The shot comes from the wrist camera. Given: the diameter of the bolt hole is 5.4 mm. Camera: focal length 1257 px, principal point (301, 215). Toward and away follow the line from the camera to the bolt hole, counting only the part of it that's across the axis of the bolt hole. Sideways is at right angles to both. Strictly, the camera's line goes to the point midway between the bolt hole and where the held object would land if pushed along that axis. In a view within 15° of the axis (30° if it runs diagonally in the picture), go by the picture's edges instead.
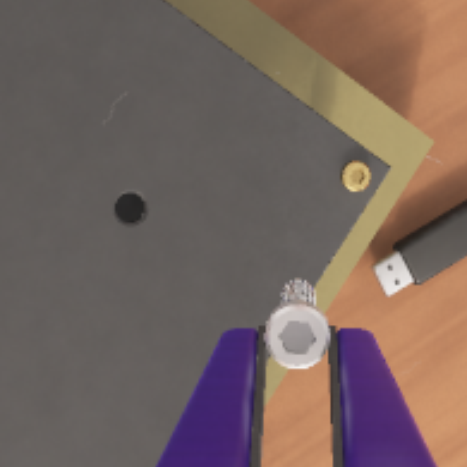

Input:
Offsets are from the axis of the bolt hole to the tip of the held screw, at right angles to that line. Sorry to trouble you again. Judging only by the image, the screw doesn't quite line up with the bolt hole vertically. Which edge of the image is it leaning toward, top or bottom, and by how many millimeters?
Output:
Bottom, 0.9 mm

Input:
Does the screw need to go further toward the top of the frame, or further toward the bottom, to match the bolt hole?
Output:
Further toward the top

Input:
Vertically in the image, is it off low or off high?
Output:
Low

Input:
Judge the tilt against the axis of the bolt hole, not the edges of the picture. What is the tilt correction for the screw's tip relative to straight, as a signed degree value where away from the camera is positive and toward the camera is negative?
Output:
-18°

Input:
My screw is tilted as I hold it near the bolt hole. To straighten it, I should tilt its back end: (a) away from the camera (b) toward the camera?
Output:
a

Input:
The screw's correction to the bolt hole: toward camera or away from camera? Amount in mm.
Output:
Toward camera, 18.1 mm.

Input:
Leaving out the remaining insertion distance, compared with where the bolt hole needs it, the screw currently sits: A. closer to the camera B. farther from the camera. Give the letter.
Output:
B

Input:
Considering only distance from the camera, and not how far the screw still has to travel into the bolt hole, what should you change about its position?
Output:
Move it closer to the camera
